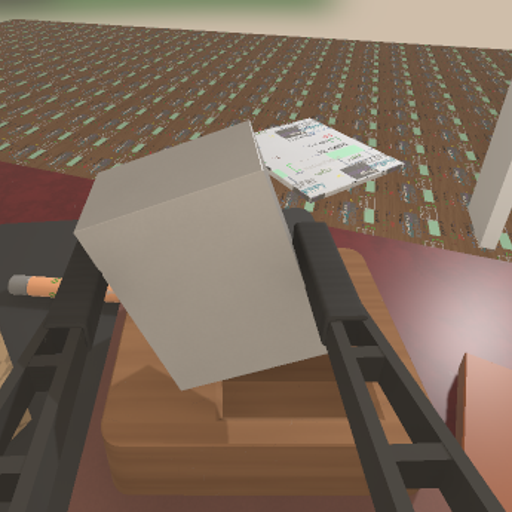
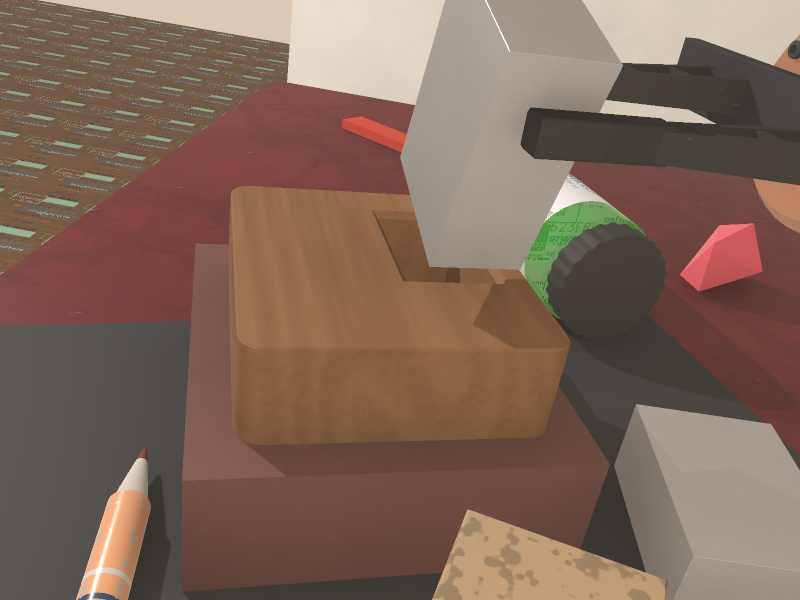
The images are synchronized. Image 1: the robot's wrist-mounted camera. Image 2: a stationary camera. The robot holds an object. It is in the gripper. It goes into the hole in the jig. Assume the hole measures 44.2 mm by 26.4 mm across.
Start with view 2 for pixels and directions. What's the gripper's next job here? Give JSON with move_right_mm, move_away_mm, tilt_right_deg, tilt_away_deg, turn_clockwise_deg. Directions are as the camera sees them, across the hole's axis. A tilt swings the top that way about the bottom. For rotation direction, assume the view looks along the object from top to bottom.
{"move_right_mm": -4.3, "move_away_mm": 13.5, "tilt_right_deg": -8, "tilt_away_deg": 18, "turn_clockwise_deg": 2}
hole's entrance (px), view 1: (291, 371)
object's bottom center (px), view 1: (248, 333)
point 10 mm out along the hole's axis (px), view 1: (294, 350)
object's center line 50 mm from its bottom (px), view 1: (185, 206)
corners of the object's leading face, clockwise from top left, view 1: (183, 318), (307, 283), (329, 353), (181, 391)
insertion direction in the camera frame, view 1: [0.01, 0.88, 0.47]
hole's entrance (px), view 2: (435, 244)
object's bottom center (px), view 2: (457, 211)
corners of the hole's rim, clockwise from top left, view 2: (378, 212), (457, 216), (500, 280), (408, 278)
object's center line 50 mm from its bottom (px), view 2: (519, 47)
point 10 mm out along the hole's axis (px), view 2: (441, 213)
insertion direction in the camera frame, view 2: [-0.14, 0.87, 0.47]
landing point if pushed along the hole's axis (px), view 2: (446, 266)
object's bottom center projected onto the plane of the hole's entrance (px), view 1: (246, 370)
